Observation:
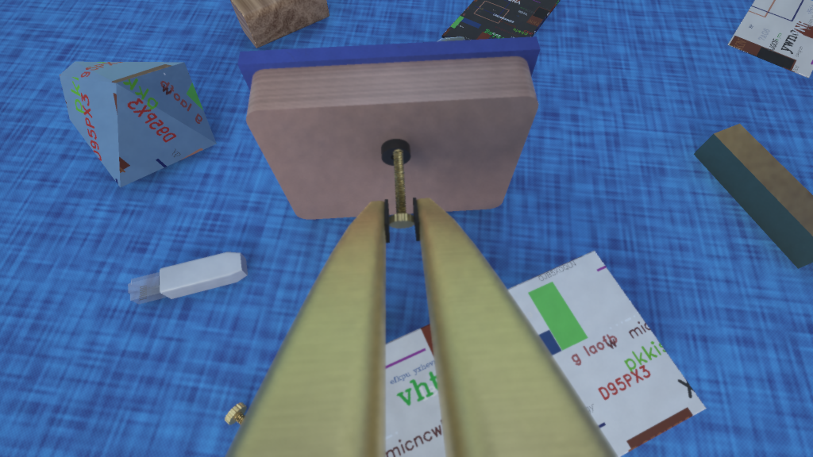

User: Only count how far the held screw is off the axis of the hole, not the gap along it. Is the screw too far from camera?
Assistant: No
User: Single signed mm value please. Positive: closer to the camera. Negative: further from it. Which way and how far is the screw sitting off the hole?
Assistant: 11.1
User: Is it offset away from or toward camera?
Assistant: Toward
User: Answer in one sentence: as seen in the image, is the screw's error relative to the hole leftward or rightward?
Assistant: Its error is rightward.
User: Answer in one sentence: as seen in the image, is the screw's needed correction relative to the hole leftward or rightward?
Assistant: Its needed correction is leftward.
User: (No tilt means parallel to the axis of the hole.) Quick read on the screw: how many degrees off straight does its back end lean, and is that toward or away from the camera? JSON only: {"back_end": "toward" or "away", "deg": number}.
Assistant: {"back_end": "away", "deg": 9.3}
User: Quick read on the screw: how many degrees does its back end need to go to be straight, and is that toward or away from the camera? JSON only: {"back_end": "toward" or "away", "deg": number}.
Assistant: {"back_end": "toward", "deg": 9.3}
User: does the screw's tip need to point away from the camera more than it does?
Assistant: yes
